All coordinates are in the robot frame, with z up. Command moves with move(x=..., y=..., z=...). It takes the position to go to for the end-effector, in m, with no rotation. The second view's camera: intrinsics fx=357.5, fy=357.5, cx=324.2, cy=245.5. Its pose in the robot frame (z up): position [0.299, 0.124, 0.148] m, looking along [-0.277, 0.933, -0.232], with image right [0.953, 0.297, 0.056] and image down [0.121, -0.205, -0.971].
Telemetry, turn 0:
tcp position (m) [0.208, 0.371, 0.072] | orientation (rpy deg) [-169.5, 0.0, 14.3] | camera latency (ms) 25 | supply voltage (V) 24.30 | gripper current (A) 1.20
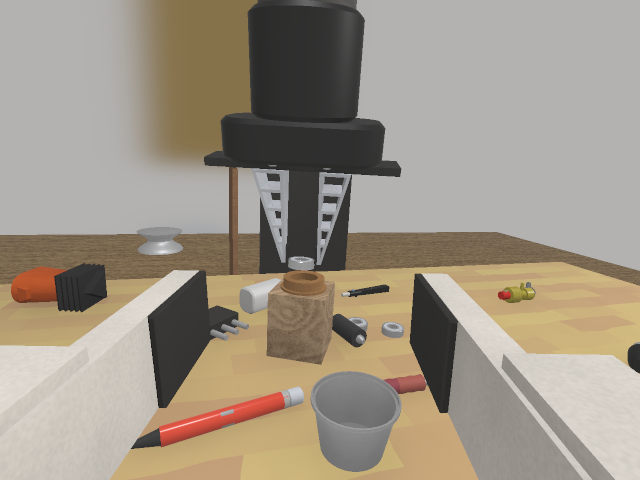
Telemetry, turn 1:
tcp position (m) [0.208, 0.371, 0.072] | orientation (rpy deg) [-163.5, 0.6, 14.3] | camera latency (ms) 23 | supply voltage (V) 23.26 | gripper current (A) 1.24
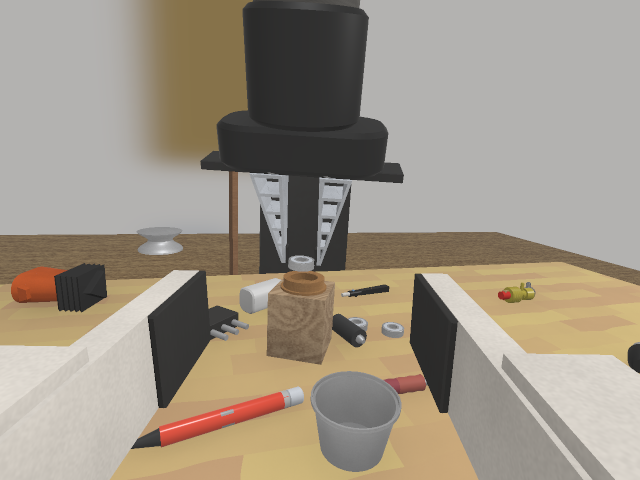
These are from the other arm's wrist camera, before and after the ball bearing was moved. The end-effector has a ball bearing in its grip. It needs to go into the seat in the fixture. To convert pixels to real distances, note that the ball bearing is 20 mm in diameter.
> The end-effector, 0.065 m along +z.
move(x=0.208, y=0.371, z=0.137)
